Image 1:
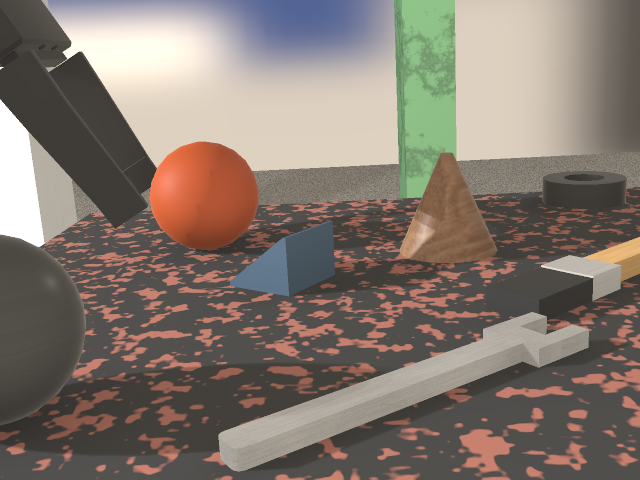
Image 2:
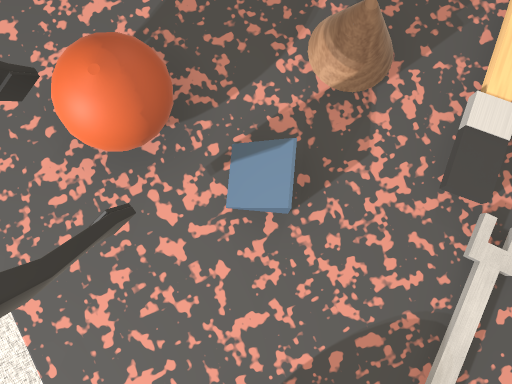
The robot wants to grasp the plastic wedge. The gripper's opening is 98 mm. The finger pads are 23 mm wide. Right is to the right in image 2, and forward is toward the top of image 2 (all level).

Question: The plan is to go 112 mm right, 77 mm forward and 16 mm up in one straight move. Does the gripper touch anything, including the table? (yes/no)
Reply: yes
